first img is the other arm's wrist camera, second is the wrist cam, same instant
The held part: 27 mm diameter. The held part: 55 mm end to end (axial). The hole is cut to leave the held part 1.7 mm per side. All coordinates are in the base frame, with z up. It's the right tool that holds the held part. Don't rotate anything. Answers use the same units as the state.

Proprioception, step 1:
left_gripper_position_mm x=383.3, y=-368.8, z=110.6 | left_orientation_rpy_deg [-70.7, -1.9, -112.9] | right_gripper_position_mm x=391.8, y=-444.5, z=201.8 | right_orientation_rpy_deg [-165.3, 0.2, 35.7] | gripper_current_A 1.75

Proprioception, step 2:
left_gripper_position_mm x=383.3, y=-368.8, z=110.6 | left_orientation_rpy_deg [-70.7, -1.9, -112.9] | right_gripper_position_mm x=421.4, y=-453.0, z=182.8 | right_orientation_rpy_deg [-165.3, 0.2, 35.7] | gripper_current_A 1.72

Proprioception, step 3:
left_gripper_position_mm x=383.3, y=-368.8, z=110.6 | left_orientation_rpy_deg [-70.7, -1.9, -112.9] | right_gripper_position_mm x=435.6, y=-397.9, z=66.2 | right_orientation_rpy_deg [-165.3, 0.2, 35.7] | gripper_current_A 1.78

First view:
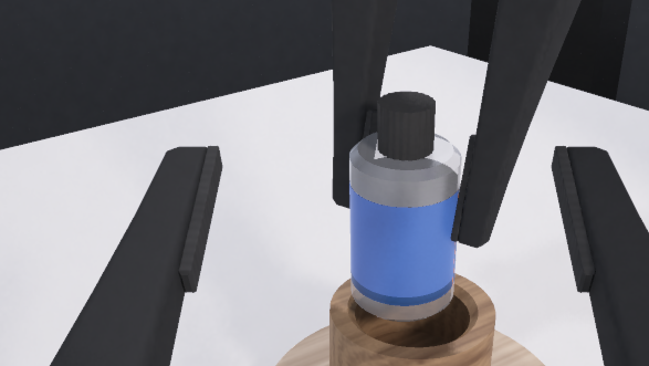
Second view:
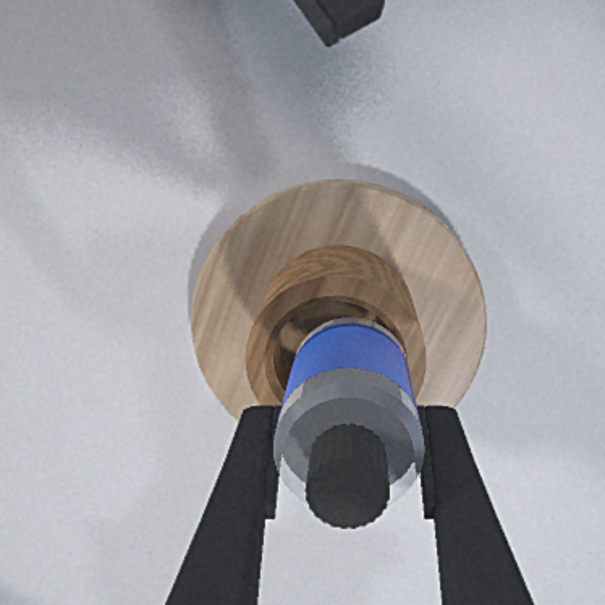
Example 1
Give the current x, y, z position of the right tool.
x=435.6, y=-397.9, z=66.2
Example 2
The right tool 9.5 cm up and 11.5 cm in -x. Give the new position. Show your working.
Now at x=435.6, y=-397.9, z=66.2
Move by x=-115.0, y=0.0, z=95.0
x: 435.6 - 115.0 = 320.6
y: -397.9 + 0.0 = -397.9
z: 66.2 + 95.0 = 161.2
So: x=320.6, y=-397.9, z=161.2
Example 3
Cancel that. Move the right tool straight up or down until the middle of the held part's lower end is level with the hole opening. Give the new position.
x=435.6, y=-397.9, z=63.8
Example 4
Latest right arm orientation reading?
[-165.3, 0.2, 35.7]
